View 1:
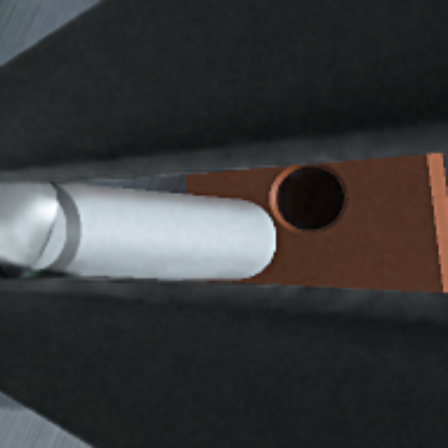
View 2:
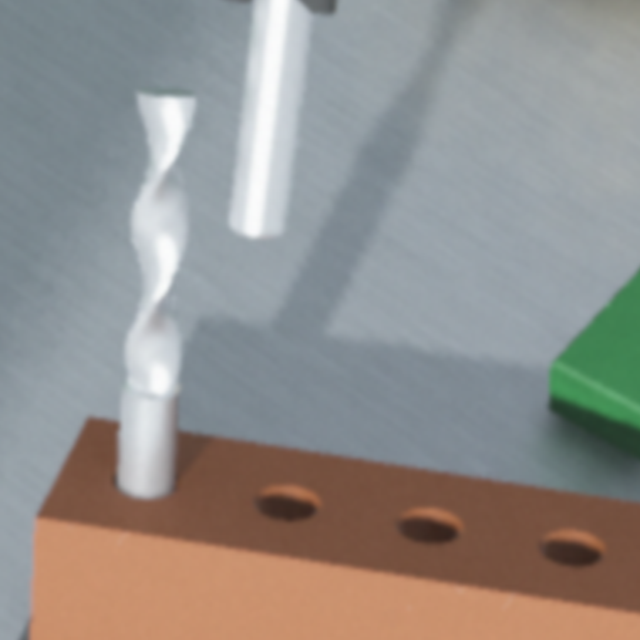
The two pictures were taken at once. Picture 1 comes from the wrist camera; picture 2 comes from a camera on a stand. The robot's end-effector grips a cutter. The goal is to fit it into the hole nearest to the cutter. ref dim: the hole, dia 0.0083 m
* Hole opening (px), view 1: (308, 198)
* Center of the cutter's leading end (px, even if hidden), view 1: (240, 239)
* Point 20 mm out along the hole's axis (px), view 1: (274, 188)
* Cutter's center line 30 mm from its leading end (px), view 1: (72, 231)
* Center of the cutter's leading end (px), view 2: (257, 231)
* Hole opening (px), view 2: (287, 503)
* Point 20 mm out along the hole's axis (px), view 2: (296, 377)
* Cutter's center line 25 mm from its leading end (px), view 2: (278, 50)
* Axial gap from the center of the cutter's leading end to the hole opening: 0.042 m
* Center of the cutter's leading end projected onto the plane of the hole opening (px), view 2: (240, 498)
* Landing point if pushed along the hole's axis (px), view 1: (319, 247)
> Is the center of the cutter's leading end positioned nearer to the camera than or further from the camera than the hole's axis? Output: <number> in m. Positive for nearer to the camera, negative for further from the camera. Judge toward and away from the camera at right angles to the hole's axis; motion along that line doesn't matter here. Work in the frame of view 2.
0.000
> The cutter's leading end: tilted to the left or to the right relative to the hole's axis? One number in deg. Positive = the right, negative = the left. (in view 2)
-3
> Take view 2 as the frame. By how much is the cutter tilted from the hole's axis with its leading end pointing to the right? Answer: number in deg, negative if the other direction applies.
-3
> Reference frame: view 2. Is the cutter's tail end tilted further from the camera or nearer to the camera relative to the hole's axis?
Further
